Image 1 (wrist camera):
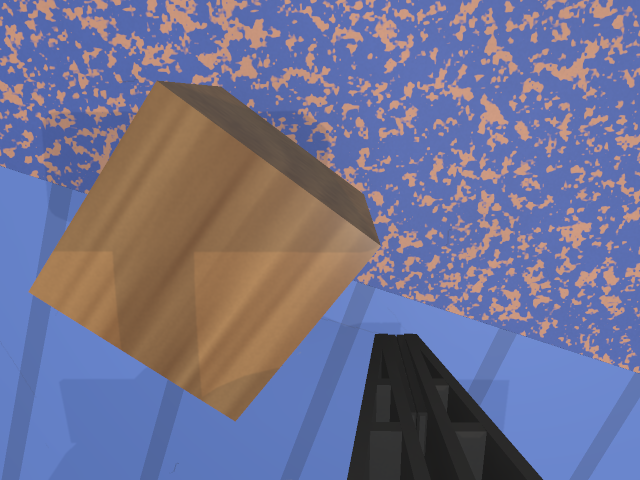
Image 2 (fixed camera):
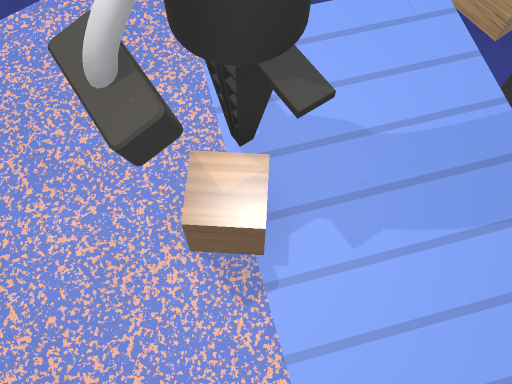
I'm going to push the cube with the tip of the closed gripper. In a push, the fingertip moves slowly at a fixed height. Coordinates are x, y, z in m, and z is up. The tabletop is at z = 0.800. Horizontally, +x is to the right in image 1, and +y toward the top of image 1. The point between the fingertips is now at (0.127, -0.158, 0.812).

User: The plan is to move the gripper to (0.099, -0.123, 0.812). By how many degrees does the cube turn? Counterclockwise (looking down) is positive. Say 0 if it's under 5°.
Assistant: 15
